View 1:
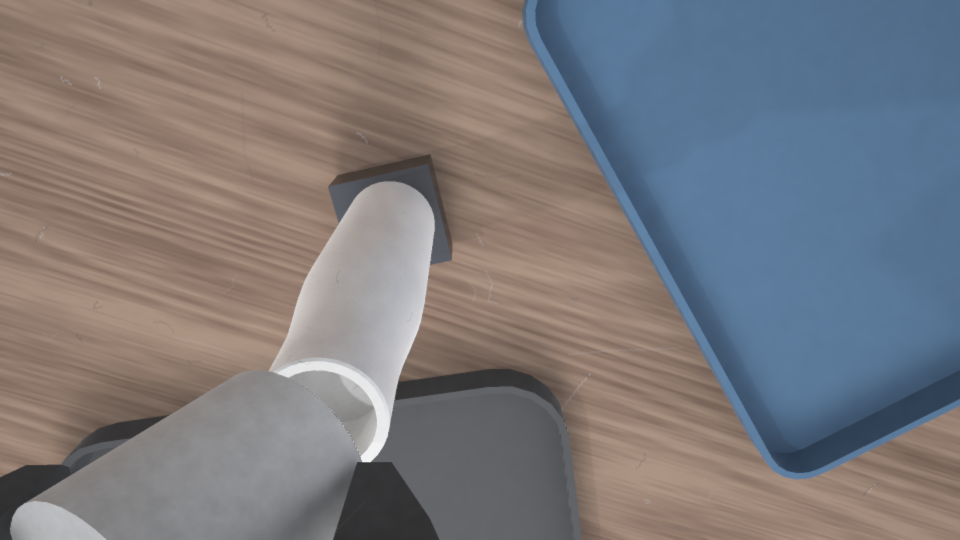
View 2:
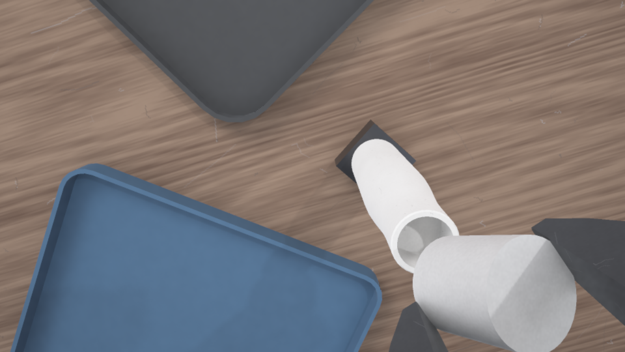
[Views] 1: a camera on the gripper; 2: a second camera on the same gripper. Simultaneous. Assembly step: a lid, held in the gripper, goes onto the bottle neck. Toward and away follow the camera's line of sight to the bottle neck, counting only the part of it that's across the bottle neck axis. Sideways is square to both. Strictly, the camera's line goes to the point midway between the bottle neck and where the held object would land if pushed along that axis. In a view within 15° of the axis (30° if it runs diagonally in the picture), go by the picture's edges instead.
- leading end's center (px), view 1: (289, 458)
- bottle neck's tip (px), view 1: (320, 420)
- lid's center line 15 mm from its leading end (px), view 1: (192, 536)
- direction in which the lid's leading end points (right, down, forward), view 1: [0.47, -0.33, 0.81]
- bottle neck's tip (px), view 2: (425, 243)
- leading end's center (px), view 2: (452, 283)
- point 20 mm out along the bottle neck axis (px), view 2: (443, 272)
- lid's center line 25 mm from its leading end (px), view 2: (527, 293)
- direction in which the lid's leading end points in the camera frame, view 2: [-0.36, 0.13, 0.92]
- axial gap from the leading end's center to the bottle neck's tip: 17.7 mm
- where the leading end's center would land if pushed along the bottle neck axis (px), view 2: (435, 256)
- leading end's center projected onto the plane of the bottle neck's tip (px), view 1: (317, 390)

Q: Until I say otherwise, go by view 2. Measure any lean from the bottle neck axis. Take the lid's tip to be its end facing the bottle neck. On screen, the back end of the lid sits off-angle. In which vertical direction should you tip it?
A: Down

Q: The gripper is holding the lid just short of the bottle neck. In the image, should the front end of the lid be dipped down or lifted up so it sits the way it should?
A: up

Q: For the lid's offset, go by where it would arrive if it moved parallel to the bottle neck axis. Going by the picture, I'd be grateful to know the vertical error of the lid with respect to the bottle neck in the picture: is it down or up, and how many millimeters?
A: Down, 4.0 mm

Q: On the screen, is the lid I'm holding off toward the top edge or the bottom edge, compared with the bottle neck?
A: bottom

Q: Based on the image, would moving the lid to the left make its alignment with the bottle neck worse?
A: No

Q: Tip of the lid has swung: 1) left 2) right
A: 1

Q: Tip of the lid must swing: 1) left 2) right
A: 2
